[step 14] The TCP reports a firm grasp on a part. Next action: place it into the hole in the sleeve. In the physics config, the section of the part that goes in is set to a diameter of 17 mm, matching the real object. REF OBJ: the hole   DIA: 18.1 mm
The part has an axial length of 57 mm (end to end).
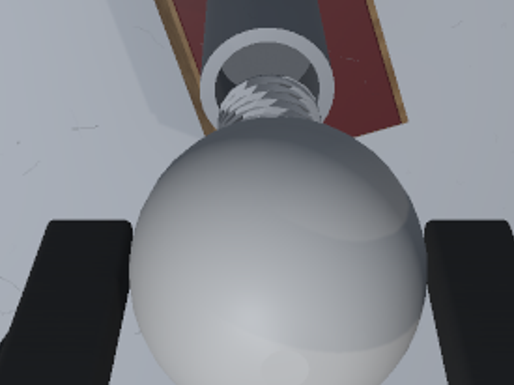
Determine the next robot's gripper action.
It's lined up and straight, so slide it straight in.
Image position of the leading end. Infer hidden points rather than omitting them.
(269,118)
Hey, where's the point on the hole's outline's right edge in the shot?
(319,86)
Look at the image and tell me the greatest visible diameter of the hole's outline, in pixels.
105 px
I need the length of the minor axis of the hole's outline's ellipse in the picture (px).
94 px
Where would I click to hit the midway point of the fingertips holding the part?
(278,243)
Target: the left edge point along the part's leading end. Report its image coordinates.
(221,121)
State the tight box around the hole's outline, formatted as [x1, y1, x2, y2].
[214, 41, 319, 136]
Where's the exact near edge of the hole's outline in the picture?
(264,41)
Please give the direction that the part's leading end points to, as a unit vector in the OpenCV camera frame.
[-0.04, -0.35, 0.94]
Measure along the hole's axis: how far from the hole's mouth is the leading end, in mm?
10.2 mm
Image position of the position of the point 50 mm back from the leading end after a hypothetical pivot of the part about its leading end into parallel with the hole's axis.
(281,323)
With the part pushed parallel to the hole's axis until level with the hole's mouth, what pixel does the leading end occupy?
(267,90)
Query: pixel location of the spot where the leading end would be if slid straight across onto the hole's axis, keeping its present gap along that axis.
(268,117)
